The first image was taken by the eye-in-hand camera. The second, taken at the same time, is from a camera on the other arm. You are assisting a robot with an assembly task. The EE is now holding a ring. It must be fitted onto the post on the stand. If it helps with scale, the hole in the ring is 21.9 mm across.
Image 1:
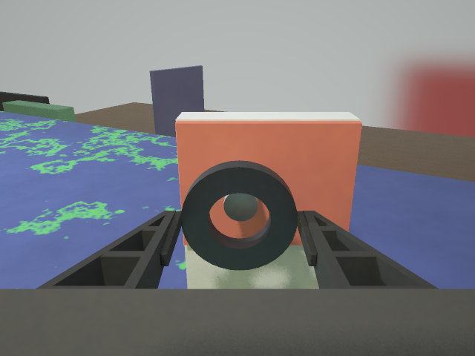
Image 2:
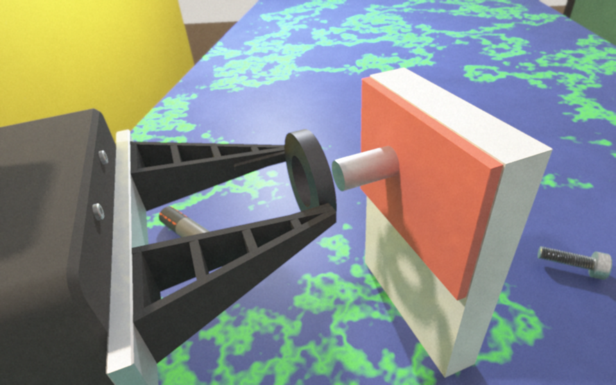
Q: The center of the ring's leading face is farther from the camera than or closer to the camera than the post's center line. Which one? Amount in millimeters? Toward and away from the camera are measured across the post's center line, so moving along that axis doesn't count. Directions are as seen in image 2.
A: Closer, 1 mm
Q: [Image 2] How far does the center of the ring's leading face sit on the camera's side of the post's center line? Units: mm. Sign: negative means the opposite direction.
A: 1
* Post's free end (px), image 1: (240, 206)
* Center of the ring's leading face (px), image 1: (239, 212)
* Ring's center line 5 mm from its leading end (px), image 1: (239, 219)
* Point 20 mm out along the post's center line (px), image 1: (240, 232)
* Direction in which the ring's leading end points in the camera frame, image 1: [0.00, -0.36, 0.93]
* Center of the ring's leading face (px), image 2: (316, 177)
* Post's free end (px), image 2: (338, 175)
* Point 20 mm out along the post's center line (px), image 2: (293, 188)
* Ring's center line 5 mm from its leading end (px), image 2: (305, 180)
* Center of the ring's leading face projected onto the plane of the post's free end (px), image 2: (337, 171)
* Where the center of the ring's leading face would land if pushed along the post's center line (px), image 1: (239, 201)
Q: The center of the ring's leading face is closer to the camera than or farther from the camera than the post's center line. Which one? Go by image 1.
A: Closer
